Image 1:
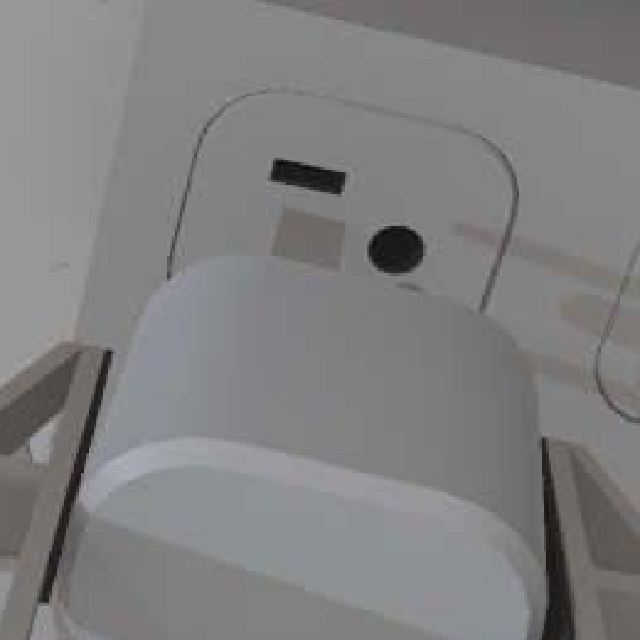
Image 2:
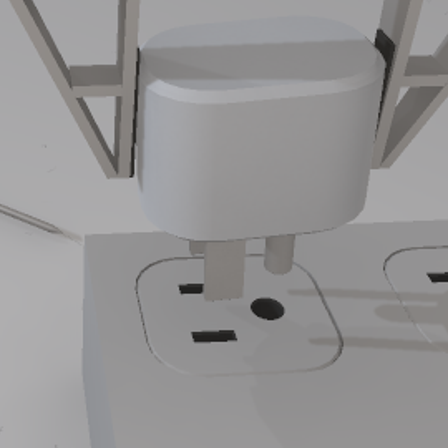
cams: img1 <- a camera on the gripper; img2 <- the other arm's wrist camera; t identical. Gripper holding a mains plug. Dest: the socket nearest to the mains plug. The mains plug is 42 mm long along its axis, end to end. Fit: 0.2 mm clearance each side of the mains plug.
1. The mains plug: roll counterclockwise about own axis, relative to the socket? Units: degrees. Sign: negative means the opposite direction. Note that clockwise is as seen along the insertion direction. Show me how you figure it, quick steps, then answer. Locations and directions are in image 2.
Across its tip, its midline runs from [197, 275] to [291, 266]
Matched to the socket, that would run from [197, 275] to [291, 266]
So it's rolled about 0°
Answer: 0
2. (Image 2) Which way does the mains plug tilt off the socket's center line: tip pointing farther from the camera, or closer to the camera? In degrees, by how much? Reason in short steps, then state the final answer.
If it were straight, the mains plug would be seen about 52° from end-on
It's seen about 51° from end-on
Its back end leans 52 - 51 = 1° closer to the camera, so its tip points farther from the camera
Answer: farther, 1°
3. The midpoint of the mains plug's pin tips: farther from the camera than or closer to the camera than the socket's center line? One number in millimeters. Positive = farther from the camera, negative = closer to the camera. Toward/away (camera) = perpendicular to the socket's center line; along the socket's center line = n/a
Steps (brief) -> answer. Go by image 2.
Image 2: tip at [244, 271], socket at [235, 310]
Image 1: tip at [348, 285], socket at [342, 238]
Let g be the gap along the axis, d the offset away from image 2's camera, and s the offset to the right in image 2
s ≈ 0.6 mm
In image 2 it looks 6.9 mm out along the axis: 0.76 g + 0.65 d = 6.9
In image 1 it looks 4.5 mm out along the axis: 0.55 g - 0.72 d + 0.42 s = 4.5
Solving: g = 8.5 mm, d = 0.6 mm
Answer: 0.6
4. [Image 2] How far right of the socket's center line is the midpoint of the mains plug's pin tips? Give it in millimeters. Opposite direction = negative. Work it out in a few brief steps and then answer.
Tip at [244, 271], socket at [235, 310]
Gap along the axis ≈ 8.5 mm
Pushed straight in, it lands at [238, 308]
Its miss has a component of 3.4 px right
Scale that way ≈ 5.74 px/mm
Offset = 3.4 / 5.74 = 0.6 mm
Answer: 0.6
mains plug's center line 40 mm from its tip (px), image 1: [300, 594]
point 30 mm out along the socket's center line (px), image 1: [333, 434]
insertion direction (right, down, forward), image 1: [-0.03, -0.38, 0.92]
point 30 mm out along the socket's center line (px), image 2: [255, 167]
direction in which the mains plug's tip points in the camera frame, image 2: [0.07, 0.83, 0.55]
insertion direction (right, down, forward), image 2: [0.00, 0.84, 0.55]
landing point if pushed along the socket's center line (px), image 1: [350, 237]
